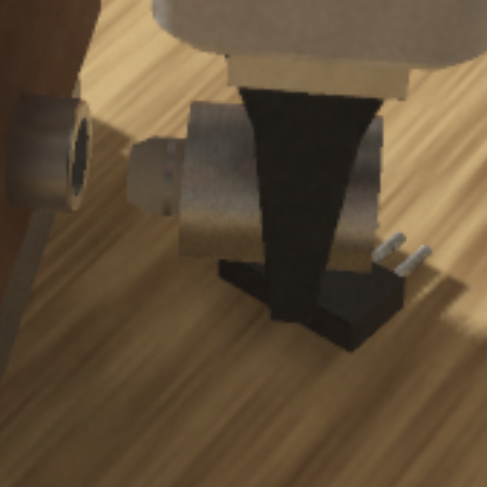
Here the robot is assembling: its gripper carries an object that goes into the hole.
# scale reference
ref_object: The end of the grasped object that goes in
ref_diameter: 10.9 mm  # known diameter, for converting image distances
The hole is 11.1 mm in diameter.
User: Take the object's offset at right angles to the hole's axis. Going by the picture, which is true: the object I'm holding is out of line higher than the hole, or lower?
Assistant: lower
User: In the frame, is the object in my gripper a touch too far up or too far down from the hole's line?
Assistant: down
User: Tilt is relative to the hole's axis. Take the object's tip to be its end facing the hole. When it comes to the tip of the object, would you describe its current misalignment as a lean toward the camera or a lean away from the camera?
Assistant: Toward
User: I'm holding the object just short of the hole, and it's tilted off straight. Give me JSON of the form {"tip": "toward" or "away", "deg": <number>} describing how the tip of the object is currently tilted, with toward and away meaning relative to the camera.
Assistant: {"tip": "toward", "deg": 5}
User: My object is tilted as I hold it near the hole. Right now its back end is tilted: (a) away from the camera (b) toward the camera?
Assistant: a
